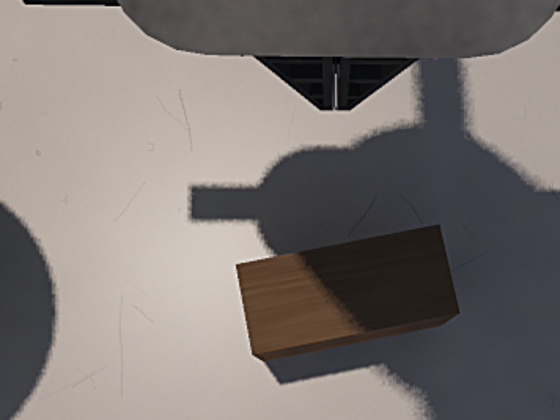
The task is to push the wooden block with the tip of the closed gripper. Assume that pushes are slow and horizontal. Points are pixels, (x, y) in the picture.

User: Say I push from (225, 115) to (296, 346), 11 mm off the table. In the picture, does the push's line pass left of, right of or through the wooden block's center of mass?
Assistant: Left of it

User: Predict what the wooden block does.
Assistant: It slides, and turns counterclockwise by about 55° (seen from above).
